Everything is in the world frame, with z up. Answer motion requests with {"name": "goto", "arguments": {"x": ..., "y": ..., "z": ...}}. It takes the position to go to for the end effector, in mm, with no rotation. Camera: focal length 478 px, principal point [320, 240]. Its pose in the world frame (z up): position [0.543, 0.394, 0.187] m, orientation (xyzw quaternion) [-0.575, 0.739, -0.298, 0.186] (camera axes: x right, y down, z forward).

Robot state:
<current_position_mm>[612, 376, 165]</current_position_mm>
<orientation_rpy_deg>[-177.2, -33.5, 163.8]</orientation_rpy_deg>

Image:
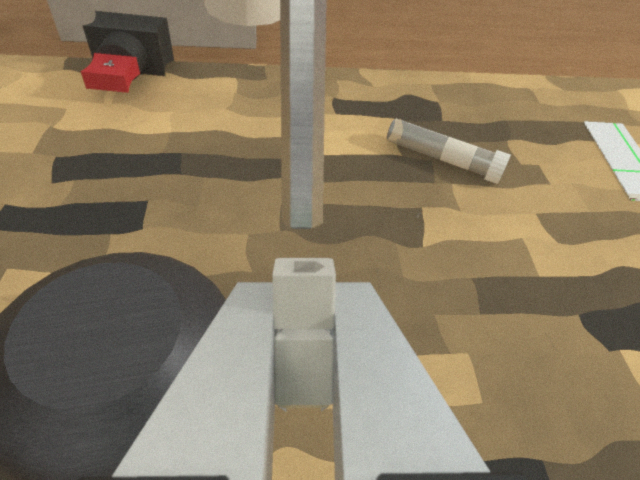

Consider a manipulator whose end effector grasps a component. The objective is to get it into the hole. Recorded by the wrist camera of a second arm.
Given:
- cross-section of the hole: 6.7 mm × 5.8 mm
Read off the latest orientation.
[-177.2, -33.5, 163.8]

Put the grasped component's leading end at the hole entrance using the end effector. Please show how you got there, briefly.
Now at [612, 376, 165]
Move by [-5, 1, -5]
x: 612 - 5 = 607
y: 376 + 1 = 377
z: 165 - 5 = 160
So: {"name": "goto", "arguments": {"x": 607, "y": 377, "z": 160}}
